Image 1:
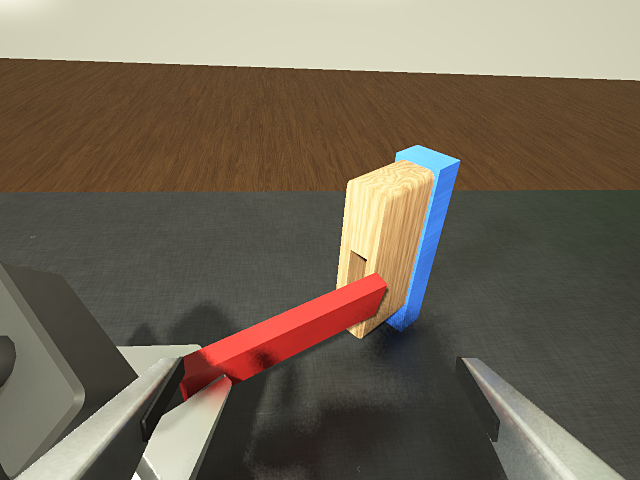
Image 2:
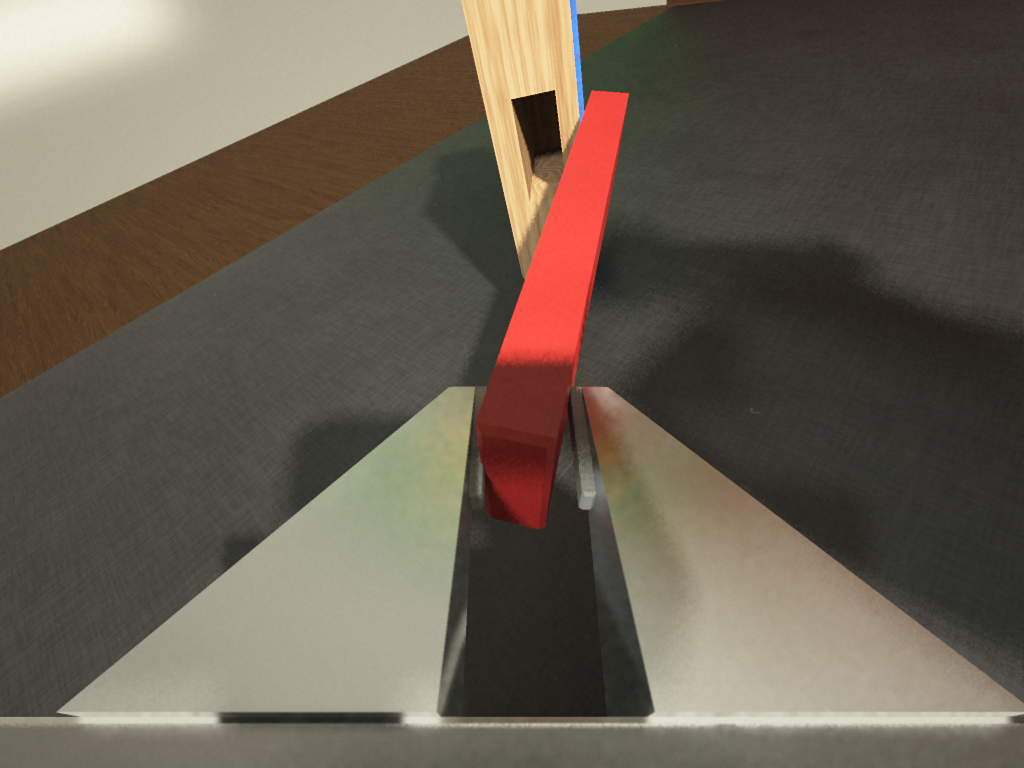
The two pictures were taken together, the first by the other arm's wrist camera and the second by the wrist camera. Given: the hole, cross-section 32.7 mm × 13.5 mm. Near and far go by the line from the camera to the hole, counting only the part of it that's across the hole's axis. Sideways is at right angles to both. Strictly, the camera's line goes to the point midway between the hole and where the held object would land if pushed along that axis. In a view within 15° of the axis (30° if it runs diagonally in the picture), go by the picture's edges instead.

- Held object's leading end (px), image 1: (376,293)
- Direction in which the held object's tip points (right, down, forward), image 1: [0.83, -0.30, 0.47]
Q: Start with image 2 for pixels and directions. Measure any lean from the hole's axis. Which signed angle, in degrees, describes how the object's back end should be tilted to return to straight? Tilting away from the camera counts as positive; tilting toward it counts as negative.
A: -2°
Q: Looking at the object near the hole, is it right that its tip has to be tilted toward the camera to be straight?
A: No
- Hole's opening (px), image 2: (541,151)
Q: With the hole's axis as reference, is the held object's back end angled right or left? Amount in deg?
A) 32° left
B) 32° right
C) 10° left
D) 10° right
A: C
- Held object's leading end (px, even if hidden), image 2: (602,144)
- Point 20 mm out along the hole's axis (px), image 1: (334,288)
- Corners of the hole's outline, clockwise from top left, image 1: (350,249), (366,259), (360,299), (345,289)
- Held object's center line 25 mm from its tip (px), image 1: (343,308)
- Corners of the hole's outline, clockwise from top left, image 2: (510,99), (555,89), (567,196), (529,202)
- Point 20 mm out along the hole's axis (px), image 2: (539,177)
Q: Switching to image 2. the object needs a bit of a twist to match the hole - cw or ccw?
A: ccw
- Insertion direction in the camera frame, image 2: [0.07, -0.74, 0.67]
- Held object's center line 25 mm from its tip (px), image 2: (592,183)
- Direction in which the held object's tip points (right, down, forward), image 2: [0.24, -0.76, 0.60]
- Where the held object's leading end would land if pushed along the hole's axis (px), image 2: (602,141)
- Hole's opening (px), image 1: (355,275)
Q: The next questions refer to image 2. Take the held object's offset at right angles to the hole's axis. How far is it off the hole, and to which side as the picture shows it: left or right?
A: 19.6 mm to the right
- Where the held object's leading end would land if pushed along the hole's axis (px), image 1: (379,291)
